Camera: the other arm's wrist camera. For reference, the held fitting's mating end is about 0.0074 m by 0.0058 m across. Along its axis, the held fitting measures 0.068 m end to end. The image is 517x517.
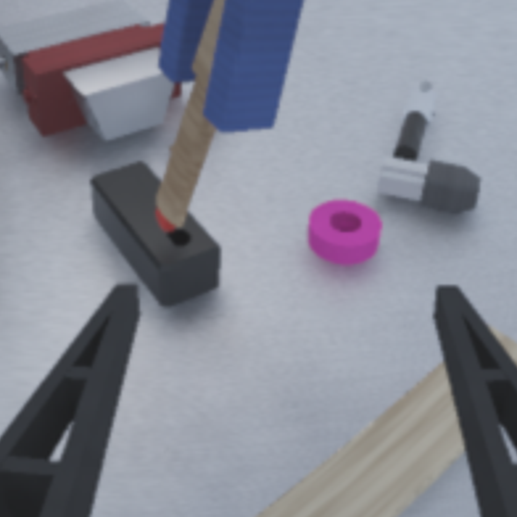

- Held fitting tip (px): (165, 224)
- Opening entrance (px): (177, 237)
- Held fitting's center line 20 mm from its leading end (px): (184, 165)
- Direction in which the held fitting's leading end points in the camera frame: [-0.33, 0.82, 0.47]
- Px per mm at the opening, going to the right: 3.6
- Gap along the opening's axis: 6.5 mm
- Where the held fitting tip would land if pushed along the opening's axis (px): (165, 242)
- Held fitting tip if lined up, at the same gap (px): (177, 219)
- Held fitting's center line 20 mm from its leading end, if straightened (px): (163, 163)
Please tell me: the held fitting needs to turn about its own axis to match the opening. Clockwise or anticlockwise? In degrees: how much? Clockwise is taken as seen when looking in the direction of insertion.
Unclear from this view: probably between 26.0° clockwise and 10.0° anticlockwise. I'd look again from closer, or from another side.
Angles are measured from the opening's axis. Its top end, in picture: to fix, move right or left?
left
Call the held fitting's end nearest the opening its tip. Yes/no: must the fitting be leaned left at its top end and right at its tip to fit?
yes
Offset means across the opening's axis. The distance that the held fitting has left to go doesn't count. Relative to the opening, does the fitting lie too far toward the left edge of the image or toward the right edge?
It lies too far toward the left edge.
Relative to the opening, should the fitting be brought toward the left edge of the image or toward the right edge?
It should be brought toward the right edge.
